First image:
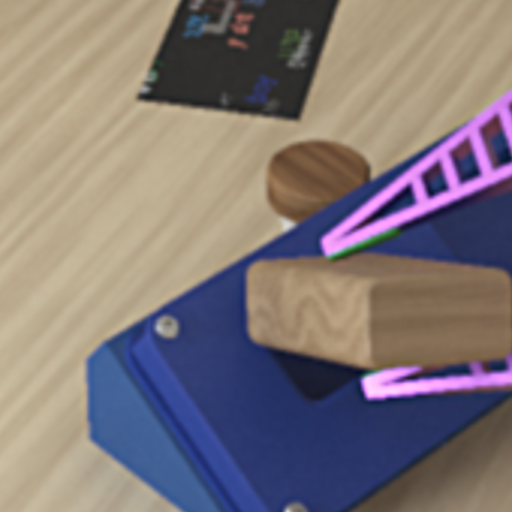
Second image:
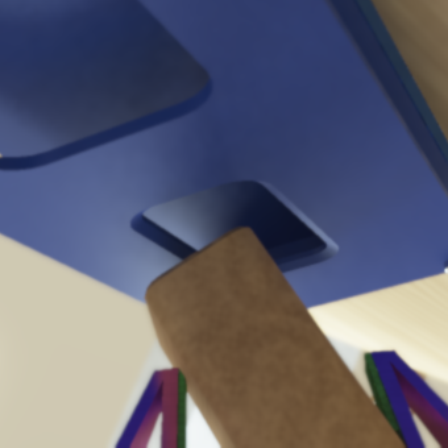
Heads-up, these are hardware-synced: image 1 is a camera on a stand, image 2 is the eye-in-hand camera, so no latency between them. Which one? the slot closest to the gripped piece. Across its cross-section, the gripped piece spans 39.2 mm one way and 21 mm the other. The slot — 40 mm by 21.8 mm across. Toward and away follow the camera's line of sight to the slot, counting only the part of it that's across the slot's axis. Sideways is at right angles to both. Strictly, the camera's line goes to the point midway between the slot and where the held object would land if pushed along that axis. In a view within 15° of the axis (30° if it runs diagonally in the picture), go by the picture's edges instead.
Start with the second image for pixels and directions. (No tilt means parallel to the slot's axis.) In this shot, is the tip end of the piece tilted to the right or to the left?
It's tilted to the left.

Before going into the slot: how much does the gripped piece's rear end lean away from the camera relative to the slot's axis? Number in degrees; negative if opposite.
2.9

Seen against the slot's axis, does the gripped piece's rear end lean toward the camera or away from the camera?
Away

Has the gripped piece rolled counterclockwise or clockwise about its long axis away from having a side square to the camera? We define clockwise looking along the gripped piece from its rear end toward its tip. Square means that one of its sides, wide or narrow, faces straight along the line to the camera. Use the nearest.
Clockwise

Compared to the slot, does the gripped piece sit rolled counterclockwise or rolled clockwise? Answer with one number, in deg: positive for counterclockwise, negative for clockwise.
-24.1

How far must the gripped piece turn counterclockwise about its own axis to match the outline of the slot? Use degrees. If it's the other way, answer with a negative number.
24.1

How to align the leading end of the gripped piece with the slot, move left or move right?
Right

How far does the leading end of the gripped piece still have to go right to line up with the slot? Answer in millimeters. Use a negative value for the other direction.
9

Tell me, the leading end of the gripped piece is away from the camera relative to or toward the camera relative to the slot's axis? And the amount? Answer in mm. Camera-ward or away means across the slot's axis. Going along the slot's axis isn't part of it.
Away, 8 mm

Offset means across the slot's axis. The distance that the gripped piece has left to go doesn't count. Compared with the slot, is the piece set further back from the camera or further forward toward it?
Further back
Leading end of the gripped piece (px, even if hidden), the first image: x=315, y=297
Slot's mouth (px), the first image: x=343, y=334
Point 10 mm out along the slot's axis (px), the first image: x=360, y=320
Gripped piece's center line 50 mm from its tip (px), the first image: x=415, y=315
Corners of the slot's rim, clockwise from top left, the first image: x=263, y=334, x=371, y=265, x=420, y=334, x=313, y=406
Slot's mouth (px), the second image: x=241, y=238
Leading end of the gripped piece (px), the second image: x=199, y=287
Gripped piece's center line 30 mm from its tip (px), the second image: x=296, y=437
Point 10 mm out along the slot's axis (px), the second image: x=249, y=293
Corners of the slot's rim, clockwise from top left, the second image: x=131, y=219, x=252, y=180, x=334, y=254, x=233, y=283
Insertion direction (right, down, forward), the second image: [-0.11, -0.81, 0.58]
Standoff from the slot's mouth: 5 mm
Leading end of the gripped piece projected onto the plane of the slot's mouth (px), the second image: x=196, y=260
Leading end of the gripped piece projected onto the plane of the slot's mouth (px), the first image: x=307, y=305
